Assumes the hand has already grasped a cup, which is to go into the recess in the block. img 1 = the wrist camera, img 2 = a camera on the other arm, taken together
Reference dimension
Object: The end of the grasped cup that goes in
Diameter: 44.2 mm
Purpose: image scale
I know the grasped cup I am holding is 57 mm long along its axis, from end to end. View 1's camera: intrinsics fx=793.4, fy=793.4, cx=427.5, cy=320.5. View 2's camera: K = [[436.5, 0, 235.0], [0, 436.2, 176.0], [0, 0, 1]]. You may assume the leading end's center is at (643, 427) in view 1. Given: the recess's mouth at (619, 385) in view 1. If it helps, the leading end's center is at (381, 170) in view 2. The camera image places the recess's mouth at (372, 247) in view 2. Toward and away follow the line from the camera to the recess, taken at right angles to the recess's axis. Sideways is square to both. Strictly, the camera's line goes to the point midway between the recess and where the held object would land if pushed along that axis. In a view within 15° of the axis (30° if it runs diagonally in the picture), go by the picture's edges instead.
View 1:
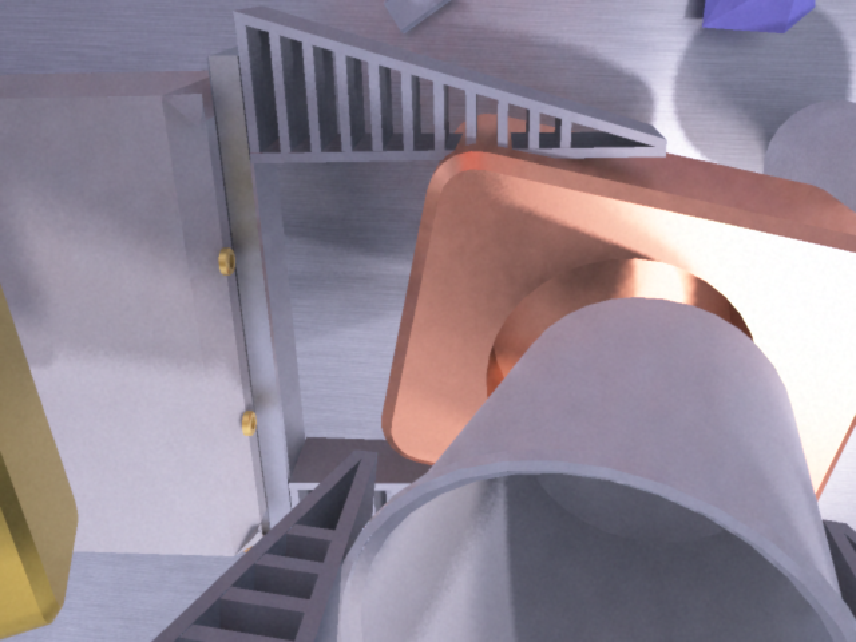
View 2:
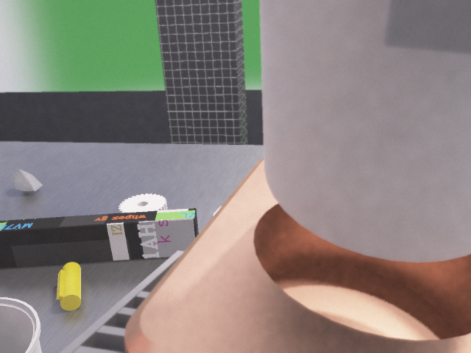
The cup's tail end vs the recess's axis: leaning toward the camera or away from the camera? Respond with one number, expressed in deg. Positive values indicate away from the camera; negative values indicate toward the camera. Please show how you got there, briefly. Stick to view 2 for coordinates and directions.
If it were straight, the cup would be seen about 67° from end-on
It's seen about 54° from end-on
Its tail end leans 67 - 54 = 13° toward the camera, so its leading end points away from the camera
So: -13
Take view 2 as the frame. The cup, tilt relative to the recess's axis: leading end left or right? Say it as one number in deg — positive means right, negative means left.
-2
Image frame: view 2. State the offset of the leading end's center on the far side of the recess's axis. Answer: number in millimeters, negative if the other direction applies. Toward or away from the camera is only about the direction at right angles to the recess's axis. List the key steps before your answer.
View 2: leading end at (381, 170), recess at (372, 247)
View 1: leading end at (643, 427), recess at (619, 385)
Let g be the gap along the axis, d the offset away from view 2's camera, and s the offset to the right in view 2
s ≈ -1.5 mm
In view 2 it looks 14.4 mm out along the axis: 0.84 g + 0.54 d + 0.01 s = 14.4
In view 1 it looks 2.4 mm across the axis (right is positive): 0.88 d - 0.48 s = 2.4
Solving: g = 15.9 mm, d = 1.9 mm
So: +1.9
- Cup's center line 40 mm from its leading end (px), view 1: (604, 590)
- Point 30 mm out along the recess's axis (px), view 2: (406, 101)
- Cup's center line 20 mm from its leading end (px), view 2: (407, 72)
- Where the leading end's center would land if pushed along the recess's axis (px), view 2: (365, 240)
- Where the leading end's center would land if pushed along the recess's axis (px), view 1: (632, 380)
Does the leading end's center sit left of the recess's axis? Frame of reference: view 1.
No
